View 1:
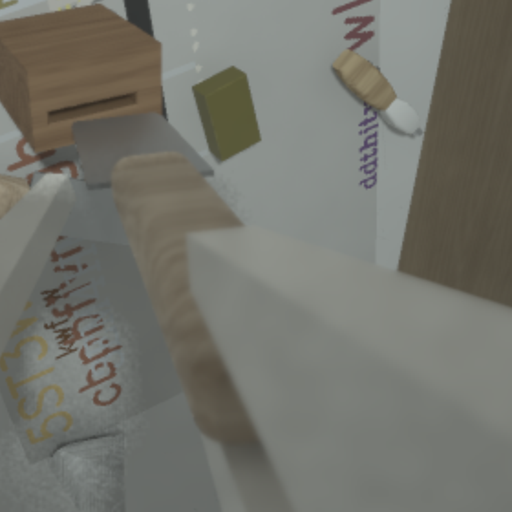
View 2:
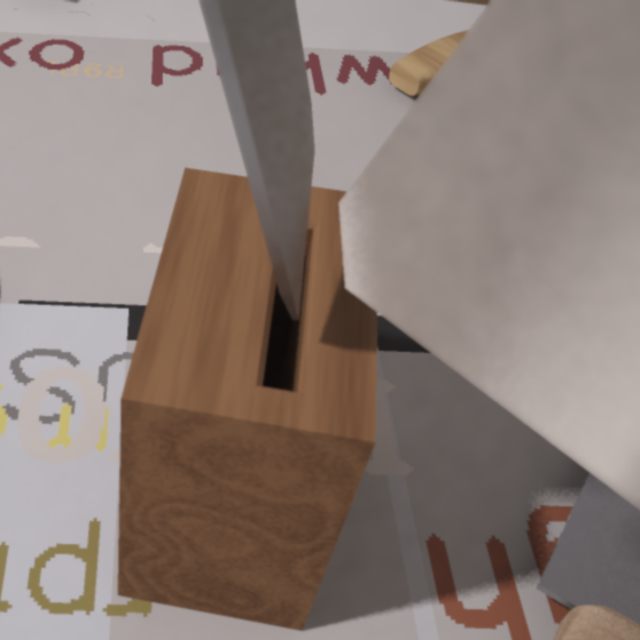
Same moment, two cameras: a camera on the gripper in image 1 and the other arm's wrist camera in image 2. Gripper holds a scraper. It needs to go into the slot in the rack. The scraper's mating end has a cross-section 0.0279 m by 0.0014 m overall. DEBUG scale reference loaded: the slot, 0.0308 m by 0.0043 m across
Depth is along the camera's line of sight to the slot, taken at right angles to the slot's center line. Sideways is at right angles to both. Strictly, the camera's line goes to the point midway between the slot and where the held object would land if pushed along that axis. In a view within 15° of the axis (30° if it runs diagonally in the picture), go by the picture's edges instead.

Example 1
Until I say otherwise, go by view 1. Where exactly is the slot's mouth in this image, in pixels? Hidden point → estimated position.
x=94, y=108

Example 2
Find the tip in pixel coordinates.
x=113, y=117

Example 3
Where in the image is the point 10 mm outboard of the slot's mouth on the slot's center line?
x=106, y=121

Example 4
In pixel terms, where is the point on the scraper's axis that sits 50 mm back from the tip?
x=139, y=161

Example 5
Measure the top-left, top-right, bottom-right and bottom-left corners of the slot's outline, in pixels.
x=49, y=112, x=136, y=93, x=137, y=104, x=50, y=124

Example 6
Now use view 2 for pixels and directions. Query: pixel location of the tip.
x=304, y=230

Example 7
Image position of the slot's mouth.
x=291, y=296

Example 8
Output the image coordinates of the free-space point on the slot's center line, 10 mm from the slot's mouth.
x=303, y=238

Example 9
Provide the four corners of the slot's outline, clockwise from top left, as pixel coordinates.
x=284, y=220, x=314, y=225, x=298, y=388, x=263, y=382

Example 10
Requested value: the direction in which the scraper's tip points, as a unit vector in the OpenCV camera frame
[0.25, 0.48, 0.84]

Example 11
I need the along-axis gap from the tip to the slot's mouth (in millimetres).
8.7 mm

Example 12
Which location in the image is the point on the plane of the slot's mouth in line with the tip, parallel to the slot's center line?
x=293, y=280

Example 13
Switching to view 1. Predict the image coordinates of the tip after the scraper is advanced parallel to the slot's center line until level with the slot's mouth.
x=103, y=107

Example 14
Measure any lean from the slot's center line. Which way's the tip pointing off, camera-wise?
Away from the camera.

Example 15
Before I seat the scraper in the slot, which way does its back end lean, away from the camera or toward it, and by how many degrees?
Toward the camera, by 22 degrees.

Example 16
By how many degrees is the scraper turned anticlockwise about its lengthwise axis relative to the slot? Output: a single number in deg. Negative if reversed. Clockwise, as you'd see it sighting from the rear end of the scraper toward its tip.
0

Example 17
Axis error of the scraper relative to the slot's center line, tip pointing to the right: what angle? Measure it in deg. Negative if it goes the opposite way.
4

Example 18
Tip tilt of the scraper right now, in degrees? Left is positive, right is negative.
-4°

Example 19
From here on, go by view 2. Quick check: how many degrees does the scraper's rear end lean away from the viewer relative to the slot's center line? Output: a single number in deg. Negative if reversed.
-17
